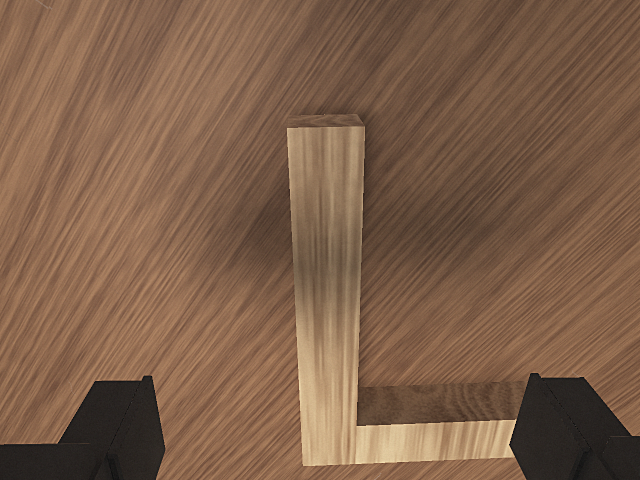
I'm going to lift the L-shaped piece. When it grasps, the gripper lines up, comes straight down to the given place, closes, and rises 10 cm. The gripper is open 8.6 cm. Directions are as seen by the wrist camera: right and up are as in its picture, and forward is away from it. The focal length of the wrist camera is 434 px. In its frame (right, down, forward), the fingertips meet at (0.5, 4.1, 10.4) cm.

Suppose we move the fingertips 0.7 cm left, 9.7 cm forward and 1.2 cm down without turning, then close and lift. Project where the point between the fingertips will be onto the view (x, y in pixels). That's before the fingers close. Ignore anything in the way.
(316, 353)

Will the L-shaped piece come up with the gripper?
Yes.

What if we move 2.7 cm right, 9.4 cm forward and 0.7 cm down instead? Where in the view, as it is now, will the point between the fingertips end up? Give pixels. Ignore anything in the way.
(390, 346)
